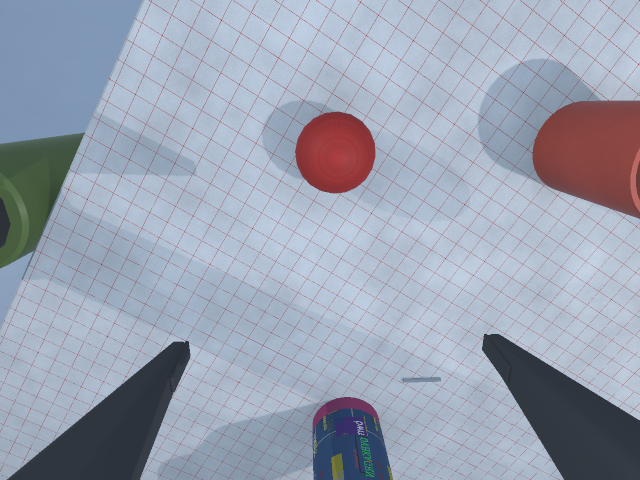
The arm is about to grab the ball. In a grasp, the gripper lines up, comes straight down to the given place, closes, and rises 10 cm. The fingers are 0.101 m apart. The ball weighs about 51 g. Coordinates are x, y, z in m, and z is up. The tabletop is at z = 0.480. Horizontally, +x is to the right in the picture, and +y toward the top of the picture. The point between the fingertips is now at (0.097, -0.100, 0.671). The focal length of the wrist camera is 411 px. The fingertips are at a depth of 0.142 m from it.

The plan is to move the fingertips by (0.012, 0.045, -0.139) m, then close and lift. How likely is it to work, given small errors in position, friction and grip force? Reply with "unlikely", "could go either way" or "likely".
unlikely
